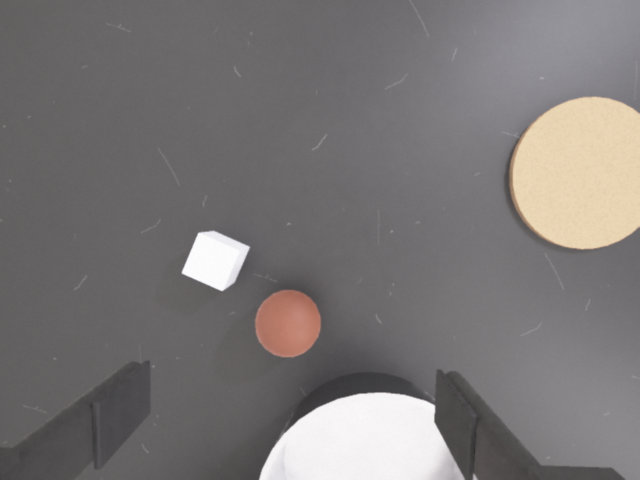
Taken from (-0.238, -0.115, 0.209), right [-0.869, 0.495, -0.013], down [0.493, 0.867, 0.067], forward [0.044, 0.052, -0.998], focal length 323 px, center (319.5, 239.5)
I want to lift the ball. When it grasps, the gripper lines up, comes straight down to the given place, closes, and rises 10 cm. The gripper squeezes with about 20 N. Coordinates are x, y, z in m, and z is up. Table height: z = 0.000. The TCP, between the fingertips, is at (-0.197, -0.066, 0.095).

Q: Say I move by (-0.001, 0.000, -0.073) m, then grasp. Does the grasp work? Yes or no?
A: Yes

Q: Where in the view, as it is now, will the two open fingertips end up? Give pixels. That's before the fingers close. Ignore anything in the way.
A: (217, 322) and (393, 327)

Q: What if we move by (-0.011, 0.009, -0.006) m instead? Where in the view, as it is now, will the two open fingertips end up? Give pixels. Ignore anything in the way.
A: (193, 385) and (465, 393)

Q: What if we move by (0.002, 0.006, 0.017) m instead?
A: (126, 433) and (456, 443)

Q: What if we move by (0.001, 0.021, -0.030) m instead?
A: (208, 392) and (433, 399)

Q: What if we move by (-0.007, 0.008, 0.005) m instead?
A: (171, 403) and (468, 413)
